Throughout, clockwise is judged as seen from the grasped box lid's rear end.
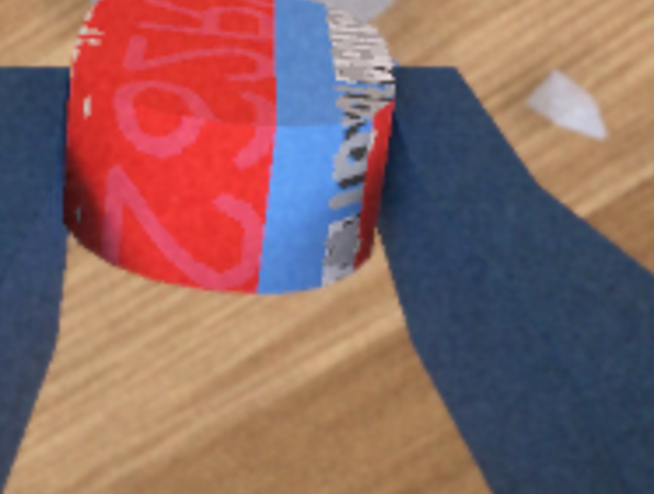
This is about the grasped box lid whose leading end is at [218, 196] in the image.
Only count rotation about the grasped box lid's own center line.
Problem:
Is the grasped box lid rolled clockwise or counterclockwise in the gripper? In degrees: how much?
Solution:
clockwise, 4.3 degrees

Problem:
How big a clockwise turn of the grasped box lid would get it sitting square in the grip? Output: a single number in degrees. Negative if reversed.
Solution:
-4.3
